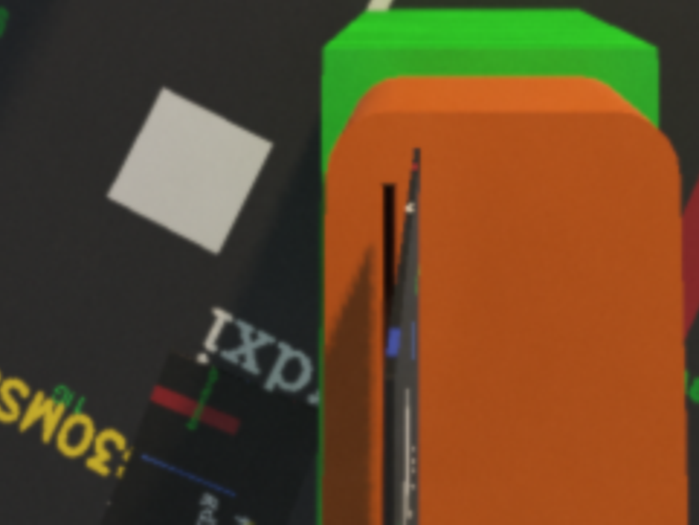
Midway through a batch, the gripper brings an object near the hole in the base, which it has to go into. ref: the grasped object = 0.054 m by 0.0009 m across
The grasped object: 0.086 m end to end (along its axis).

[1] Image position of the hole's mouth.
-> x=387, y=362
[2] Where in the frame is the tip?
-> x=416, y=330
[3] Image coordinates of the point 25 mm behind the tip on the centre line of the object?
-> x=411, y=402
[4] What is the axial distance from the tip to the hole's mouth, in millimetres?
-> 10.4
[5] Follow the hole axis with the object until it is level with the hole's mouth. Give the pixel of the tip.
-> x=418, y=307
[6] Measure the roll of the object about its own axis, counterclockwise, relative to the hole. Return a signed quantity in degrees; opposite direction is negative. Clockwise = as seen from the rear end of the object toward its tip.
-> 0.0
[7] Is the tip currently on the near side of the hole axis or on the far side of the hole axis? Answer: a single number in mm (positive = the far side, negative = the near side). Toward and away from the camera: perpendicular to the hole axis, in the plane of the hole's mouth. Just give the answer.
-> -8.9
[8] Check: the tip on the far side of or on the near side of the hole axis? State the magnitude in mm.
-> 8.9 mm to the near side
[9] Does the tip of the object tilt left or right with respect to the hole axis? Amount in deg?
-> 0.0°
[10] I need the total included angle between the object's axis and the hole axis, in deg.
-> 0.0
